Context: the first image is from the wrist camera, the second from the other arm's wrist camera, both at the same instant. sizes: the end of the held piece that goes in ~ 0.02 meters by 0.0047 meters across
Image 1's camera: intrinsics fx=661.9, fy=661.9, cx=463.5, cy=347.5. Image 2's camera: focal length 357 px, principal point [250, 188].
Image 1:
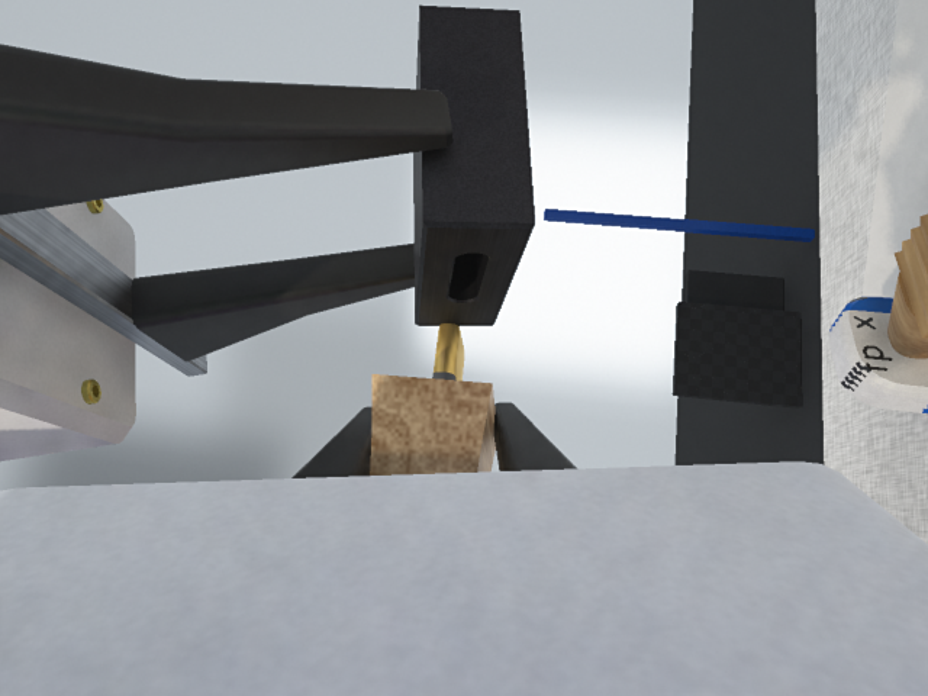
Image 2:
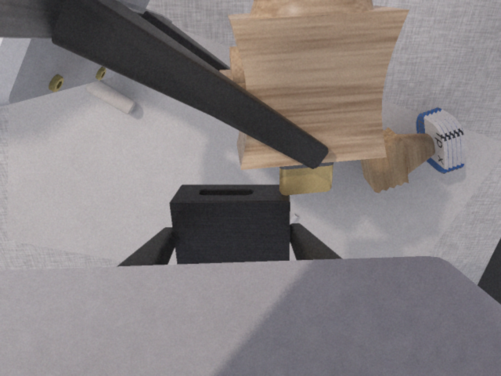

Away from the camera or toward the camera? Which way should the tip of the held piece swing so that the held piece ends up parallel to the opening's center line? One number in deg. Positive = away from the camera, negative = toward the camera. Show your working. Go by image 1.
Tip at [452, 339]
20 mm back along its center line: [442, 426]
If it were straight, that would be at [455, 427]
The difference has a component of 0.4 px toward the camera
At about 0.93 px/mm, that's 0.4 / 0.93 = 0.4 mm
Its rear end leans asin(0.4 / 20) = 1° that way, so its tip points away from the camera
=> -1

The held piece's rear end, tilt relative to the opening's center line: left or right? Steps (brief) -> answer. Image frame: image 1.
Tip at [452, 339]
20 mm back along its center line: [442, 426]
If it were straight, that would be at [455, 427]
The difference has a component of 12.5 px left
At about 4.69 px/mm, that's 12.5 / 4.69 = 2.7 mm
Its rear end leans asin(2.7 / 20) = 8° that way, so its tip points right
=> Left

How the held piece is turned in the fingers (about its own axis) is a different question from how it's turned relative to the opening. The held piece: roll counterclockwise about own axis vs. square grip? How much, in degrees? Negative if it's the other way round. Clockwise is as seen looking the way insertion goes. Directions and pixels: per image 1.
4

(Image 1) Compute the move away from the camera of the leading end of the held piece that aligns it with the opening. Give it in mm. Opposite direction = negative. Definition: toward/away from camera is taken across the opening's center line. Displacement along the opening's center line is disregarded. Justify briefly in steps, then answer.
Image 1: tip at [452, 339], opening at [467, 280]
Image 2: tip at [305, 190], opening at [225, 191]
Let g be the gap along the axis, d the offset away from image 1's camera, and s the offset to the right in image 1
s ≈ -3.3 mm
In image 1 it looks 12.9 mm out along the axis: 0.91 g + 0.4 d + 0.01 s = 12.9
In image 2 it looks 30.2 mm across the axis (right is positive): 1.0 d + 0.06 s = 30.2
Solving: g = 0.9 mm, d = 30.4 mm
=> -30.4

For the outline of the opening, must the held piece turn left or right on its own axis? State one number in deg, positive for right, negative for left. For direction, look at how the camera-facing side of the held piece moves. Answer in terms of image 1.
9

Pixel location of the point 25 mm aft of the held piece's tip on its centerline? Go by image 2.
[307, 128]

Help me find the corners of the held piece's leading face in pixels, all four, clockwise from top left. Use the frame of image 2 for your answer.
[280, 189], [327, 185], [331, 191], [282, 195]

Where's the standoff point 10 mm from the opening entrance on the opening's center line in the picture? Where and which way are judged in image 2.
[224, 167]

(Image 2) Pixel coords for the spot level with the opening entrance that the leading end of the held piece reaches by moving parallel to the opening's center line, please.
[305, 192]

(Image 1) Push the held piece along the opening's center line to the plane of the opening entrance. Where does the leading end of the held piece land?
[452, 336]

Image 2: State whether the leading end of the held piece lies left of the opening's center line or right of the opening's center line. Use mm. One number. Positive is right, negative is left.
30.6
